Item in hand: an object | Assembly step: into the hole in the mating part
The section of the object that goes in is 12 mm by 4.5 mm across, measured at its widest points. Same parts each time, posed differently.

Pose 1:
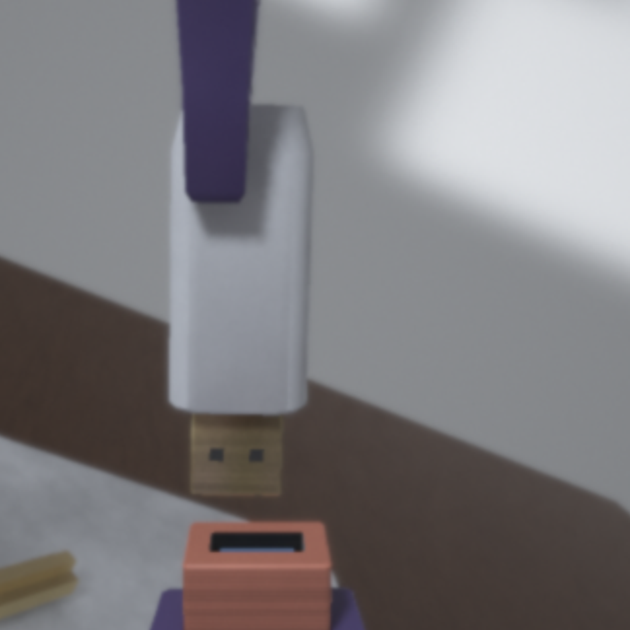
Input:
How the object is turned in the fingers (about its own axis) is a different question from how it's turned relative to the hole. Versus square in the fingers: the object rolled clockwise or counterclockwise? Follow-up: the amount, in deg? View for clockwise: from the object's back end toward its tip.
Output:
0°
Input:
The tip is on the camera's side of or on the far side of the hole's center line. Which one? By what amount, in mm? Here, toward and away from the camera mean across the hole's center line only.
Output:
far side, 4.6 mm
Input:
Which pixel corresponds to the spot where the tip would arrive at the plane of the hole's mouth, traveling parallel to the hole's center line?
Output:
[236, 524]
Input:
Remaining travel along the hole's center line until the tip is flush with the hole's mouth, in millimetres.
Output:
5.2 mm

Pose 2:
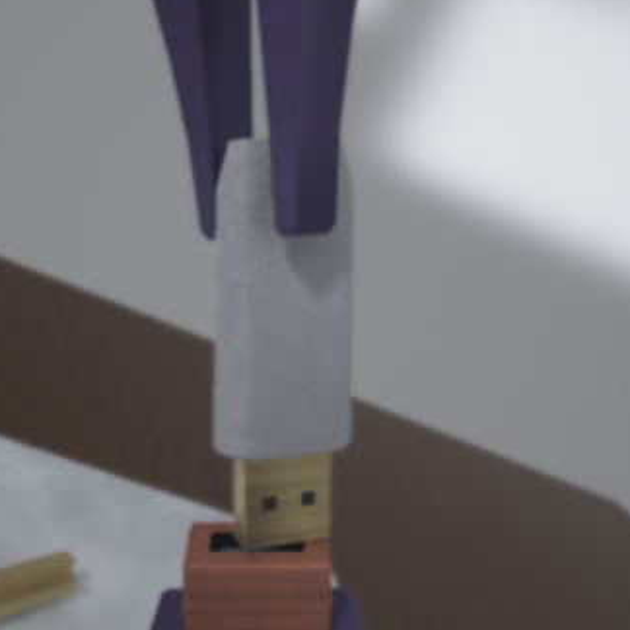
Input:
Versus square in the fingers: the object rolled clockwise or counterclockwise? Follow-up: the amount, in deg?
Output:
clockwise, 22°
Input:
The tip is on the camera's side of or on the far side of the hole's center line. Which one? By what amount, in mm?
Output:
far side, 0.1 mm
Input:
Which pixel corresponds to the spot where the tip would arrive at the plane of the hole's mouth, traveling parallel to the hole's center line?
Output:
[281, 541]
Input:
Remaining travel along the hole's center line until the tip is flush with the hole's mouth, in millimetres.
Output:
0.5 mm

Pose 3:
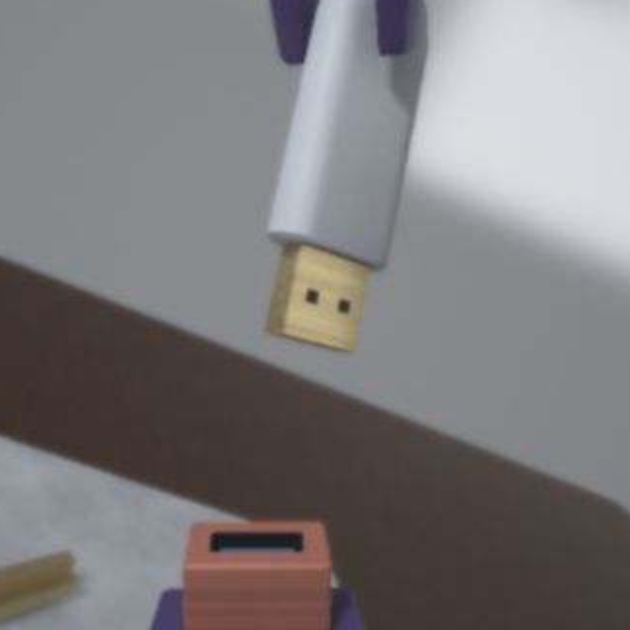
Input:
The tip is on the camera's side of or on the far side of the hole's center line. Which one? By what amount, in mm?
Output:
far side, 3.1 mm
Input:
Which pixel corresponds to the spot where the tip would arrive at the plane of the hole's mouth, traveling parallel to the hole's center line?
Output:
[307, 530]
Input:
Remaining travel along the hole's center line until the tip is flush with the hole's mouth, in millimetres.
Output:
25.8 mm

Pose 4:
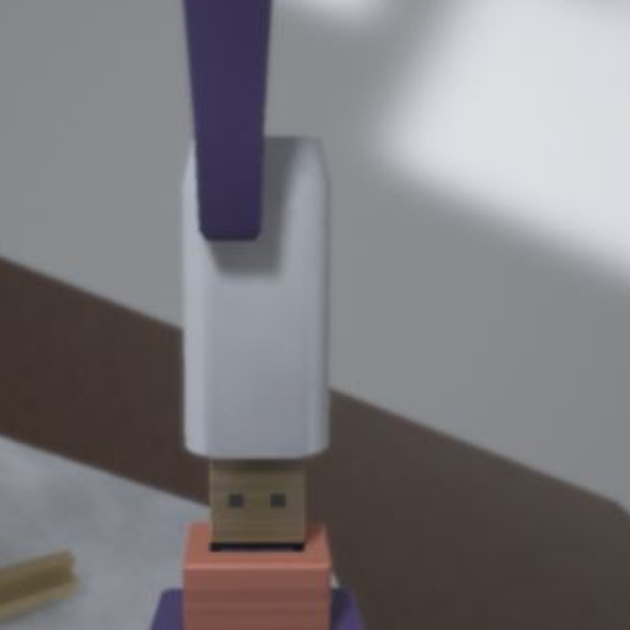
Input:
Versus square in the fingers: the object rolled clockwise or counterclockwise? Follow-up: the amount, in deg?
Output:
0°
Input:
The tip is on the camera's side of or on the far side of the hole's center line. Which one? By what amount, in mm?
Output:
0.0 mm
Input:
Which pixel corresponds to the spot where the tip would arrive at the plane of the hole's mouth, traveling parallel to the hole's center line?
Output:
[257, 541]
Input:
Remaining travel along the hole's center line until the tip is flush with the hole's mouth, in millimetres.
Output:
1.0 mm
